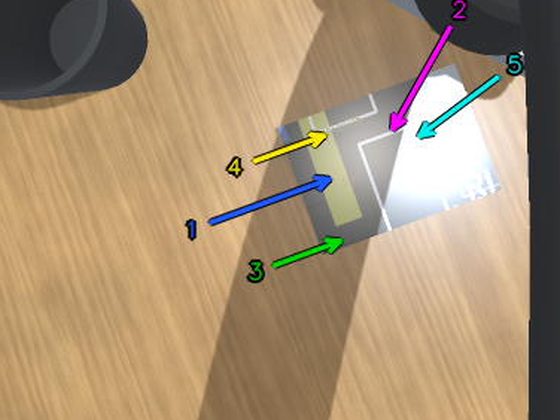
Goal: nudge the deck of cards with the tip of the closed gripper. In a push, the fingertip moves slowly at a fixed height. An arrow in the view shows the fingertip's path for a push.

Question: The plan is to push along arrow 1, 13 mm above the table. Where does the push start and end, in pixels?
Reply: From (211, 222) to (328, 179)

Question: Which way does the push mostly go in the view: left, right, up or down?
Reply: right

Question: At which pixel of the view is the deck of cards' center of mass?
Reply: (388, 158)

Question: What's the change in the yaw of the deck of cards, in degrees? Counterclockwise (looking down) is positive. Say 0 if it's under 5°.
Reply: 0
